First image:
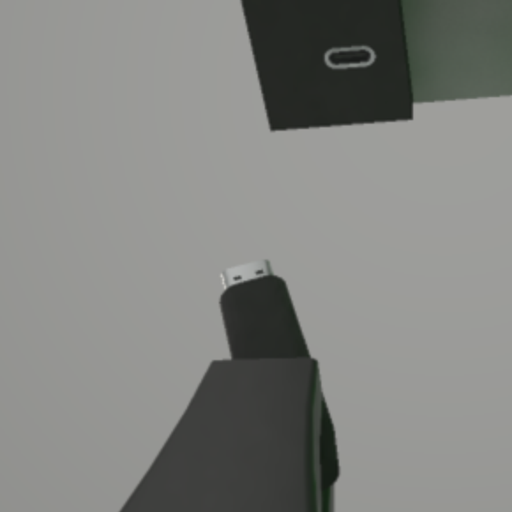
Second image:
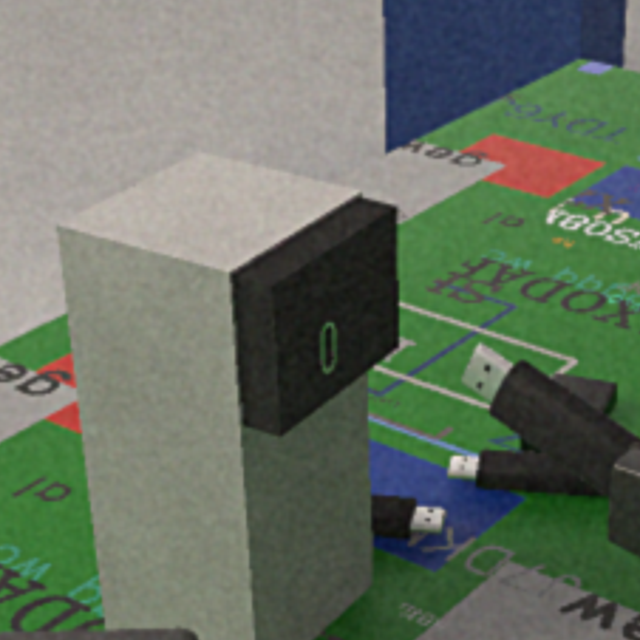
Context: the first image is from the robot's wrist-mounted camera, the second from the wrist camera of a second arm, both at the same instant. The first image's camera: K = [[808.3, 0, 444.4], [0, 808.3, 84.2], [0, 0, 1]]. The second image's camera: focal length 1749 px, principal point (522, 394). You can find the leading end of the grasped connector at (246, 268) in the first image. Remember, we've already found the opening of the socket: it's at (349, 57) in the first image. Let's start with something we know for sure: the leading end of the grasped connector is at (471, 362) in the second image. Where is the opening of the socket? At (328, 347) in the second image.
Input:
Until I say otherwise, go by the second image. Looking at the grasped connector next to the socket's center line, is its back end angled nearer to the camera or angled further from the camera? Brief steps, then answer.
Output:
If it were straight, the grasped connector would be seen about 64° from end-on
It's seen about 76° from end-on
Its back end leans 76 - 64 = 12° further from the camera, so its leading end points nearer to the camera
Answer: further

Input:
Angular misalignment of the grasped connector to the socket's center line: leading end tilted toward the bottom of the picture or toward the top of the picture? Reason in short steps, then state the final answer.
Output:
Leading end at (471, 362)
20 mm back along its center line: (569, 430)
If it were straight, that would be at (579, 393)
The difference has a component of 38.6 px toward the bottom of the picture
At about 6.18 px/mm, that's 38.6 / 6.18 = 6.2 mm
Its back end leans asin(6.2 / 20) = 18° that way, so its leading end points toward the top of the picture
Answer: up

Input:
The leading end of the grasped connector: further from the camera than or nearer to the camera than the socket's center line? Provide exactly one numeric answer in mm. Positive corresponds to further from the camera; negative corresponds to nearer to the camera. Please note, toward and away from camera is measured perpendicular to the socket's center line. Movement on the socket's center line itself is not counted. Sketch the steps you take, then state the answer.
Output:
The second image: leading end at (471, 362), socket at (328, 347)
The first image: leading end at (246, 268), socket at (349, 57)
Let g be the gap along the axis, d the offset away from the second image's camera, and s the offset downward in the second image
s ≈ -4.3 mm
In the second image it looks 23.2 mm out along the axis: 0.86 g + 0.51 d = 23.2
In the first image it looks 39.4 mm out along the axis: 0.46 g - 0.86 d + 0.21 s = 39.4
Solving: g = 41.6 mm, d = -24.6 mm
Answer: -24.6

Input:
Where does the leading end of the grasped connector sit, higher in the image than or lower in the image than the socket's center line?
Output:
higher

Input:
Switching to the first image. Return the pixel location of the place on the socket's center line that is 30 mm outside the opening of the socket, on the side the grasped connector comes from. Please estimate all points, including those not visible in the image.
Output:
(333, 135)

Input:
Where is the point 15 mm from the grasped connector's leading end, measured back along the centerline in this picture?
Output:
(262, 327)

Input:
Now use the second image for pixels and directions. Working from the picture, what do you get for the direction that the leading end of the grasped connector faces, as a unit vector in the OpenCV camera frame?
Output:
[-0.81, -0.55, 0.21]

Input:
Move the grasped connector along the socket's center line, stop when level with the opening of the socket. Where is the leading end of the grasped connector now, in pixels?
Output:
(265, 305)

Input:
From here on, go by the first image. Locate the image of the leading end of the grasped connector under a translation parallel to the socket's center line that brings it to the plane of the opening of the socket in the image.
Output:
(285, 138)

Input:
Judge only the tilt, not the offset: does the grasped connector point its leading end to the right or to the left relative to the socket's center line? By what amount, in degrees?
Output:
20° left

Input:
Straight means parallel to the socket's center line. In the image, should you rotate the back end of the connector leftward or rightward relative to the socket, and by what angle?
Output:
Leftward, 20°
